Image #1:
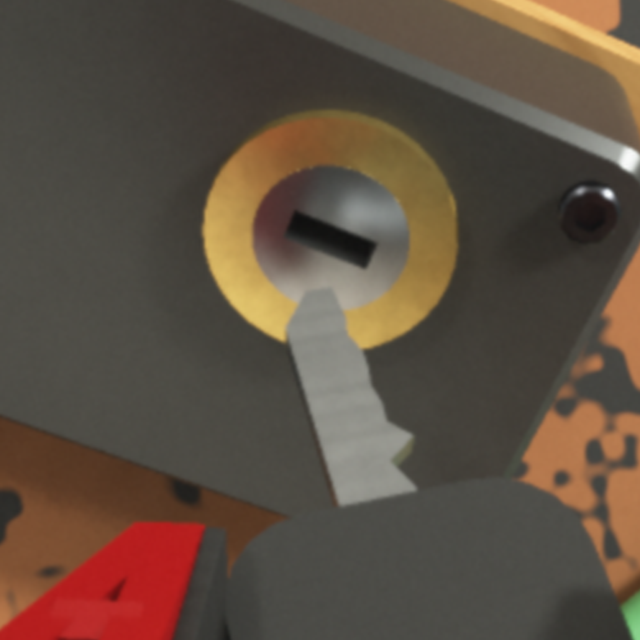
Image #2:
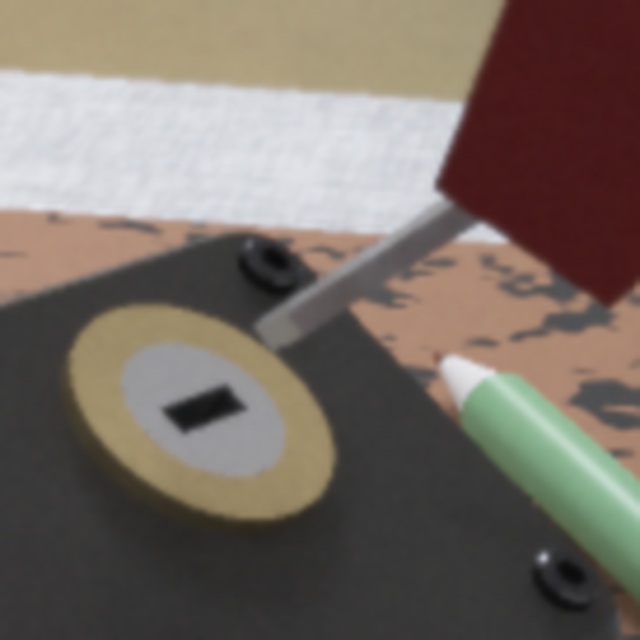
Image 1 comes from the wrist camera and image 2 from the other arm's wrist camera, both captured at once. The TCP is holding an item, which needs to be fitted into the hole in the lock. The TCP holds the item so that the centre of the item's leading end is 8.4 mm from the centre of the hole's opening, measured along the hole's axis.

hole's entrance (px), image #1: (330, 239)
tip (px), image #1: (318, 297)
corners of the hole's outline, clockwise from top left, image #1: (294, 209), (378, 242), (366, 269), (283, 237)
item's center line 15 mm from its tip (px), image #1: (372, 462)
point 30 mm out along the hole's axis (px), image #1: (294, 443)
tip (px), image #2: (265, 335)
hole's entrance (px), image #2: (204, 409)
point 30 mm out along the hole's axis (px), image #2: (401, 90)
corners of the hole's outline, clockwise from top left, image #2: (158, 409), (225, 384), (248, 409), (182, 435)
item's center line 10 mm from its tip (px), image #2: (386, 257)
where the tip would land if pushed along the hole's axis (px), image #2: (213, 418)
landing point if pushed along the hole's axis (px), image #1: (326, 250)

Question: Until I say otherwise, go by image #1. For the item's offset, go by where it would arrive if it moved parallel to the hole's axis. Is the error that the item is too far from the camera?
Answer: Yes

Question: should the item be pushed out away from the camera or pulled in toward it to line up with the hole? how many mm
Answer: pulled in toward the camera, 0.9 mm

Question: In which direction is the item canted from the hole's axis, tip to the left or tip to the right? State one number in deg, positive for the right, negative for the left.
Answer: -22

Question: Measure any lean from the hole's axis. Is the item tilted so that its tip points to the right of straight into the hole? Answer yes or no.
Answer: no

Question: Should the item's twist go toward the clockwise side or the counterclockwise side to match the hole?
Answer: clockwise

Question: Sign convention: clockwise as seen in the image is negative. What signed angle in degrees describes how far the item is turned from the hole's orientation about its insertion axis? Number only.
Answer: 21

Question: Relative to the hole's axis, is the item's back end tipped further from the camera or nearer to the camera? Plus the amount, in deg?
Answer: 21° further

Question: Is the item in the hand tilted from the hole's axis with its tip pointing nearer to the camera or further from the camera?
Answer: nearer

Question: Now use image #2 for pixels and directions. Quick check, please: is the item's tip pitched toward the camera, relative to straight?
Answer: Yes

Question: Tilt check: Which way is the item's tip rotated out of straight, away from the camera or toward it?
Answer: The tip is rotated 18° toward the camera.
